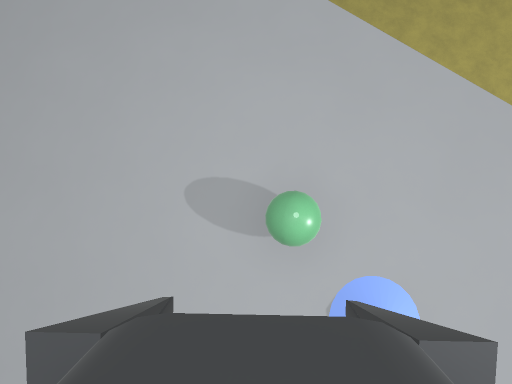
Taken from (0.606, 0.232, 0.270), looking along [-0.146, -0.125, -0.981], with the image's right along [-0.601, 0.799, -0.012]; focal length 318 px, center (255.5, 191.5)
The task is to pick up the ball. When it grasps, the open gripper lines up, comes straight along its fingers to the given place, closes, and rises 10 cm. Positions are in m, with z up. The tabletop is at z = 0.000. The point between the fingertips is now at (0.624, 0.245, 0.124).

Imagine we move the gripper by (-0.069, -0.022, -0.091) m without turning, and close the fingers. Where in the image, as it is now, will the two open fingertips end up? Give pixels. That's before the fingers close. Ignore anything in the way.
(242, 191) and (341, 192)

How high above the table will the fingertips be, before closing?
0.033 m

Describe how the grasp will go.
A finger catches its edge, and pushes it aside.

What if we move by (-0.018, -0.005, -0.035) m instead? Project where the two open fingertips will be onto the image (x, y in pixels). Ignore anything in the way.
(204, 261) and (339, 264)

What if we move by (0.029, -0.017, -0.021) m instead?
(122, 325) and (272, 328)
